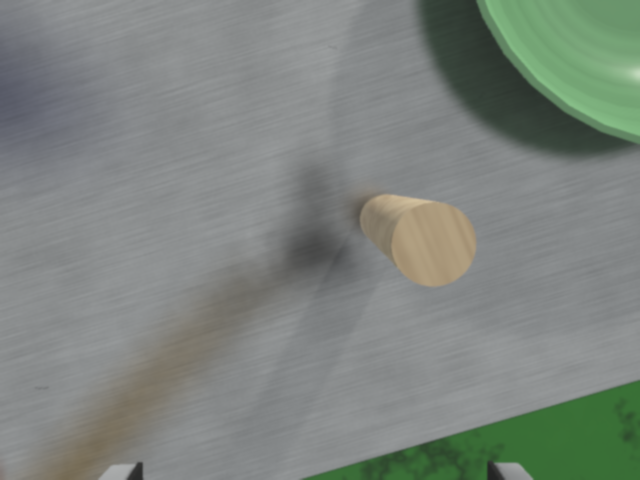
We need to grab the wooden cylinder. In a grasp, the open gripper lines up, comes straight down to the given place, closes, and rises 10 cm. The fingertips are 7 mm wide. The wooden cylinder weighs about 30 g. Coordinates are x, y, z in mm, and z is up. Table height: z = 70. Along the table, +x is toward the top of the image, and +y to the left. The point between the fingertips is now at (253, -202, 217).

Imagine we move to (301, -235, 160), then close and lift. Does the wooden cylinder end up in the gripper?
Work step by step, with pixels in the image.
Open fingertips: (294, 241) and (539, 240)
Their height above the table: 90 mm
Way in: clear.
The fingers overlap it by 23 mm from their tips.
Width at the pads: 23 mm
Once gripped, the pads press on it head-on.
Weight: about 30 g
Center of mass: (403, 228), 1 mm horizontally from the middle of where it's gripped
The pads can hold that.
Answer: Yes.

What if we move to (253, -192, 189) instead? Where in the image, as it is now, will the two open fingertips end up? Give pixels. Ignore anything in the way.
(136, 424) and (418, 423)

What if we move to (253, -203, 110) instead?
(222, 344) and (411, 344)

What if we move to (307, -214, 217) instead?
(189, 238) and (546, 237)
